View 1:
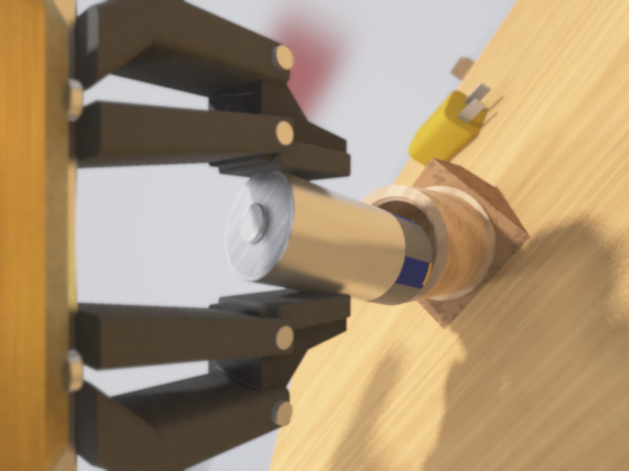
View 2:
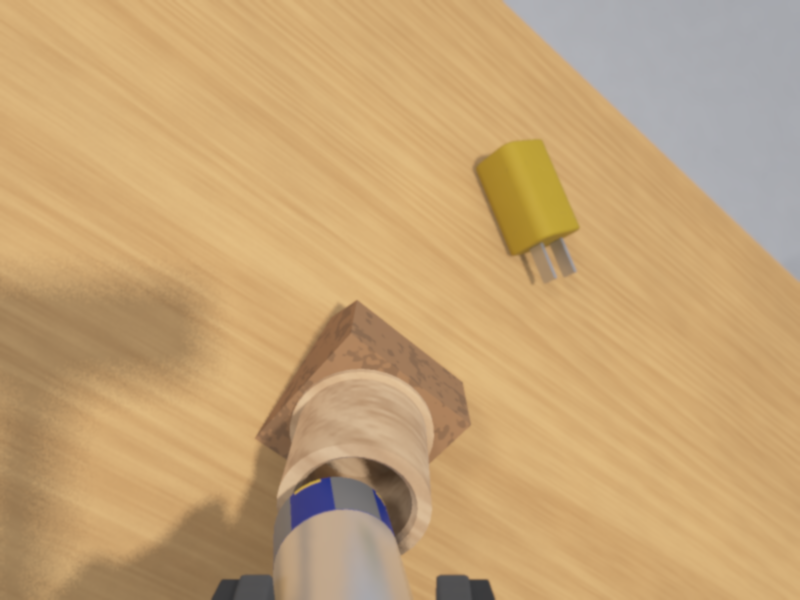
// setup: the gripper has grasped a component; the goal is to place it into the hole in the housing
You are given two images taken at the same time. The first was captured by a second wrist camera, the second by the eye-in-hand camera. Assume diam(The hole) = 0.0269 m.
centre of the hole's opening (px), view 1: (392, 244)
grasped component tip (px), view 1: (394, 261)
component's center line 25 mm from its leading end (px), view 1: (334, 245)
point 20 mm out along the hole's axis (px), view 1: (353, 245)
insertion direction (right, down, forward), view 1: [0.66, 0.00, 0.75]
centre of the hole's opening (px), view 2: (354, 508)
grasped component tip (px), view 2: (331, 526)
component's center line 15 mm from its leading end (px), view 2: (338, 572)
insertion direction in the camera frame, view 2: [0.00, -0.38, 0.93]
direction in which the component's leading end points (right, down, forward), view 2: [-0.21, -0.25, 0.94]
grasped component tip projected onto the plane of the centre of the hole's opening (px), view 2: (333, 517)
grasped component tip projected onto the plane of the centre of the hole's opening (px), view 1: (399, 261)
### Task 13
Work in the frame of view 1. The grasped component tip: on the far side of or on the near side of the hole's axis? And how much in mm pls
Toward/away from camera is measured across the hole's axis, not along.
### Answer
2.2 mm to the near side
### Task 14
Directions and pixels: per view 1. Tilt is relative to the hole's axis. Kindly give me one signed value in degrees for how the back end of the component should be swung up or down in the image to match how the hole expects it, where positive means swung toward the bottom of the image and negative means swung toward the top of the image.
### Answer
+12.4°
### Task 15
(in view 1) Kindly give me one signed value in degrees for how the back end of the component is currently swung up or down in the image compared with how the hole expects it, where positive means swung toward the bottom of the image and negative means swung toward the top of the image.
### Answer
-12.4°
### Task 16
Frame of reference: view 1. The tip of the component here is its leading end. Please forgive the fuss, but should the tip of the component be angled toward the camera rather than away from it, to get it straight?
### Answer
No
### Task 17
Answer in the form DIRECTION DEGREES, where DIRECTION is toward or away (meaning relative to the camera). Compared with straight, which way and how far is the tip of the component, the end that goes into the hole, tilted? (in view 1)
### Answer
toward 6.1
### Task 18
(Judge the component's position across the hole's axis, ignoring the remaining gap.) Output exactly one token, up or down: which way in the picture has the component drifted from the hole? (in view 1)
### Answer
down
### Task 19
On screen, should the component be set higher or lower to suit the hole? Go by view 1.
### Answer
higher
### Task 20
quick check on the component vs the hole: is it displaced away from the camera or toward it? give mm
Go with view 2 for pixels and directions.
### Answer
away from the camera, 3.2 mm
